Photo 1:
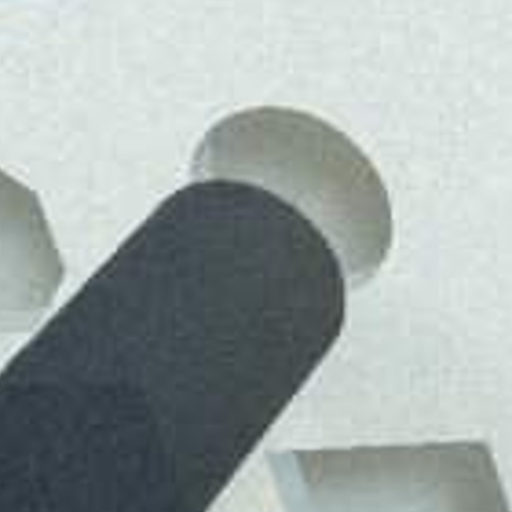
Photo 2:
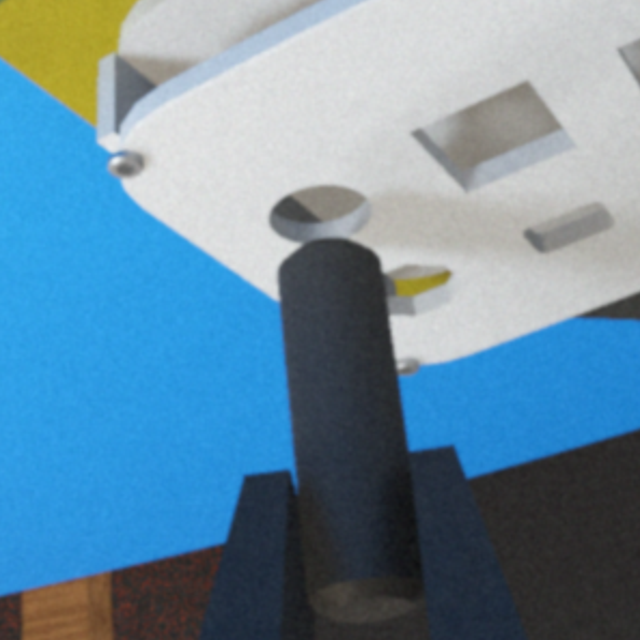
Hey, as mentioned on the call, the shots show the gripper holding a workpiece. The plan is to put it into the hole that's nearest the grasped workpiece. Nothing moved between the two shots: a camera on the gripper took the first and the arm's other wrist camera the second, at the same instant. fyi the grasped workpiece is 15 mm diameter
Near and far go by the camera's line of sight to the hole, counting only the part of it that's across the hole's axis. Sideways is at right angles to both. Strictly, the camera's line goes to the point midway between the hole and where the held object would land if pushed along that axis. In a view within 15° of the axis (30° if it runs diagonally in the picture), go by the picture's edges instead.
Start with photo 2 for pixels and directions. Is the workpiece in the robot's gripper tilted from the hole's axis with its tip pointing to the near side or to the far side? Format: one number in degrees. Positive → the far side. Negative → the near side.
0
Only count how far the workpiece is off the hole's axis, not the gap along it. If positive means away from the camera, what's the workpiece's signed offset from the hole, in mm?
-0.8 mm
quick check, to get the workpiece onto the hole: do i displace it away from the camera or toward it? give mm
away from the camera, 0.8 mm
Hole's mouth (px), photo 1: [288, 205]
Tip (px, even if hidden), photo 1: [253, 265]
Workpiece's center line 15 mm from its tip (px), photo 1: [160, 374]
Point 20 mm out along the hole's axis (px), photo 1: [169, 342]
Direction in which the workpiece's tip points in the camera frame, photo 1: [0.51, -0.41, 0.76]
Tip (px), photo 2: [328, 258]
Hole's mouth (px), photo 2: [320, 215]
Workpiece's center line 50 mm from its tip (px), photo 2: [368, 600]
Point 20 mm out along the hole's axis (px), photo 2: [334, 334]
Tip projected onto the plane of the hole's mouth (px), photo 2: [322, 212]
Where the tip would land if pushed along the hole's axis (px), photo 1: [298, 212]
